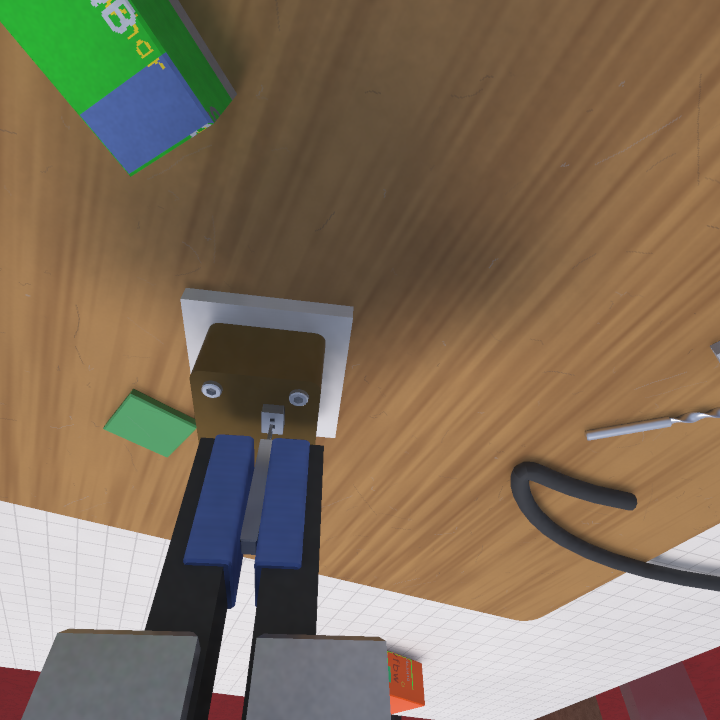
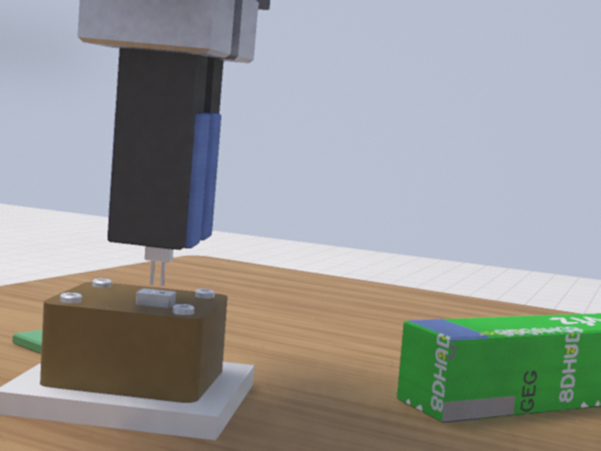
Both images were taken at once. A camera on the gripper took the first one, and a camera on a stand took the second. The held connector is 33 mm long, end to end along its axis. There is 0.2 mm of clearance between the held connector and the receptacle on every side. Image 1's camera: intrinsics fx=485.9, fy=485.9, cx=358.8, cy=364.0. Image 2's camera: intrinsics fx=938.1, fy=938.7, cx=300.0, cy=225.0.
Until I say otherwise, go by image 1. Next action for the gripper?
It's lined up and straight, so slide it straight in.
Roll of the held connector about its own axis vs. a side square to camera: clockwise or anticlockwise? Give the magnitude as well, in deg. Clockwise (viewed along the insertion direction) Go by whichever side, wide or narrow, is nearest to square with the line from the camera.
Hard to tell from this view: probably between 14.0° clockwise and 15.0° anticlockwise. I'd look again from closer, or from another side.
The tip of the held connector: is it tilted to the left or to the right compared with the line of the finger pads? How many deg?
Right, 1.7°
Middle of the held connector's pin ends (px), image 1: [271, 428]
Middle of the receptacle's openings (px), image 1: [272, 423]
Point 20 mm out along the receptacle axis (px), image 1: [259, 488]
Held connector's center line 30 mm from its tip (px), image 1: [251, 535]
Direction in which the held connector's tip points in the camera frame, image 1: [0.01, -0.66, 0.75]
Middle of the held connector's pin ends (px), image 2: [156, 285]
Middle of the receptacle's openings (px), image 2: [156, 292]
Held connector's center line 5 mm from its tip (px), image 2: [158, 264]
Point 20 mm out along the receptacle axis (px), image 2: [161, 208]
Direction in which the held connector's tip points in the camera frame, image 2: [-0.08, 0.99, 0.11]
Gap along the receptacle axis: 1.7 mm
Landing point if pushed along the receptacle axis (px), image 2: [156, 292]
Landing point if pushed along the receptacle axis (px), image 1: [272, 423]
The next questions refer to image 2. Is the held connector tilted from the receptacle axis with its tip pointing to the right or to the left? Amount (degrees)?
Left, 0.3°
